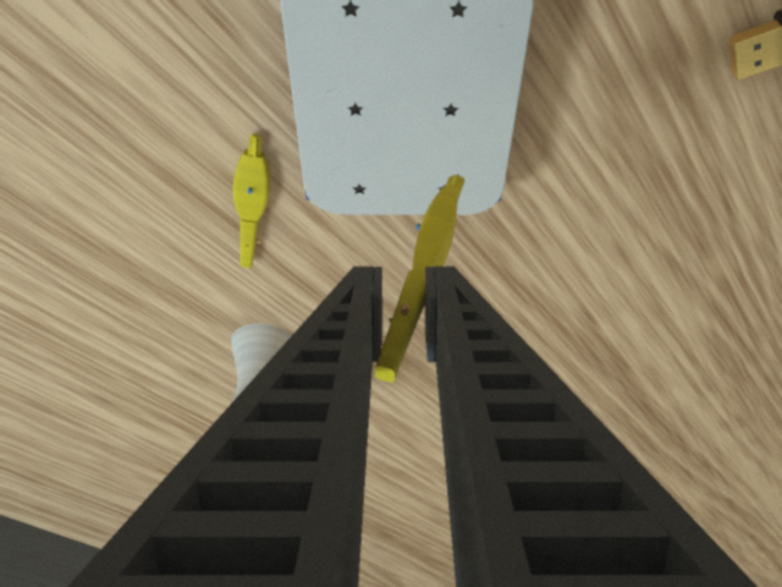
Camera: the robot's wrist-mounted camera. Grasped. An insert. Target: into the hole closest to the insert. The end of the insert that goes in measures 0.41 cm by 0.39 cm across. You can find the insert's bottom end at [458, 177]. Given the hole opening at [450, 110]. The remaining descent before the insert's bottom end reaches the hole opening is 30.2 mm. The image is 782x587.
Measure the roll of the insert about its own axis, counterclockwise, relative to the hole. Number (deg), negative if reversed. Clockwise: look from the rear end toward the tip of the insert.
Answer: 0
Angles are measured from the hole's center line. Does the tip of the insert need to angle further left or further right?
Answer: Further left
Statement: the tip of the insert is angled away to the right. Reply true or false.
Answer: true
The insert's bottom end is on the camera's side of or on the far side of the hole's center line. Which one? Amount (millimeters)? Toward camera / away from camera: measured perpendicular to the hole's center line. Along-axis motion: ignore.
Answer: camera's side, 1.2 mm
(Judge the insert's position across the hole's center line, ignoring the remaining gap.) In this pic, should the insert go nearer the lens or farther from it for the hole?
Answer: Farther
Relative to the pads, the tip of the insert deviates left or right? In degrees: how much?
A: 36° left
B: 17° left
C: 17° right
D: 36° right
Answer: C
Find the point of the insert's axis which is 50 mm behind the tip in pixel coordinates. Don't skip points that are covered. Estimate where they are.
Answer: [398, 336]
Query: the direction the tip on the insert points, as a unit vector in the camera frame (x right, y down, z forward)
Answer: [0.29, -0.73, 0.62]
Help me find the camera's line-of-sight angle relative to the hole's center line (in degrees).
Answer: 34°
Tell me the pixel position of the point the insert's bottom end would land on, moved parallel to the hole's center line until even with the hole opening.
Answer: [451, 106]
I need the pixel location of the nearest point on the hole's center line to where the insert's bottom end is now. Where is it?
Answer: [457, 181]
